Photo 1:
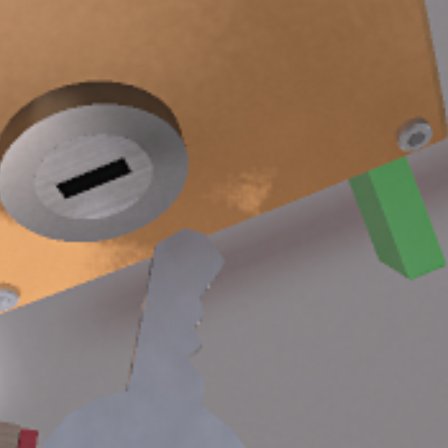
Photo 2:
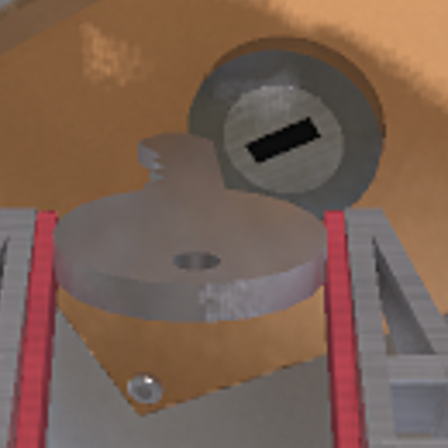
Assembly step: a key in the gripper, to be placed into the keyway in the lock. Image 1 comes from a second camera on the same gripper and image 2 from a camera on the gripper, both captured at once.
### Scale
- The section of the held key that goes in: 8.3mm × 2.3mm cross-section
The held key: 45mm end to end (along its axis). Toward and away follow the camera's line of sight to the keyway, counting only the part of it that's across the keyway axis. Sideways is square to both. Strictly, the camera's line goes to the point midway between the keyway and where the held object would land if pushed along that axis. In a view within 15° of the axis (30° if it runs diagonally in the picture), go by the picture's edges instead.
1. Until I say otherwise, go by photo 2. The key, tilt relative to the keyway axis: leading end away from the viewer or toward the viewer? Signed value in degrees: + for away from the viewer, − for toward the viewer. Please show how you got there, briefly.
Leading end at (173, 143)
30 mm back along its center line: (188, 236)
If it were straight, that would be at (90, 293)
The difference has a component of 79.3 px toward the viewer
At about 8.6 px/mm, that's 79.3 / 8.6 = 9.2 mm
Its tail end leans asin(9.2 / 30) = 18° that way, so its leading end points away from the viewer
So: 18

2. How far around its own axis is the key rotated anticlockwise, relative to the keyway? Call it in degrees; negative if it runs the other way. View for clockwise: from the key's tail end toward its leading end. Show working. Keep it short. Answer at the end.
Across its leading end, its midline runs from (162, 143) to (184, 143)
Matched to the keyway, that would run from (164, 148) to (183, 137)
So it's rolled about 32° clockwise
So: -32

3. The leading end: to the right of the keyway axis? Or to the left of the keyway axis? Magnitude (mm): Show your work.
Leading end at (173, 143), keyway at (282, 140)
Gap along the axis ≈ 7.3 mm
Pushed straight in, it lands at (189, 114)
Its miss has a component of 95.5 px to the left
Scale that way ≈ 8.51 px/mm
Offset = 95.5 / 8.51 = 11.2 mm
So: Left, 11.2 mm
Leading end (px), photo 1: (192, 235)
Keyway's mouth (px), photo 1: (93, 178)
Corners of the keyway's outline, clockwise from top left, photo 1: (55, 184), (123, 156), (132, 172), (65, 199)
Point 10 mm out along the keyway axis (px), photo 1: (105, 241)
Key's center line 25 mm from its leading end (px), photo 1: (158, 433)
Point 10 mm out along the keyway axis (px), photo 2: (266, 182)
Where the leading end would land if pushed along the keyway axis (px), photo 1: (180, 191)

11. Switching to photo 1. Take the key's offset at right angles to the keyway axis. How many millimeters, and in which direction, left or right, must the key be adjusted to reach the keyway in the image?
9.9 mm, left

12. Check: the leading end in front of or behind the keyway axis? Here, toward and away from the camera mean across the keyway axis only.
Behind

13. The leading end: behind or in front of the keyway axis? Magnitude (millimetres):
Behind, 5.8 mm
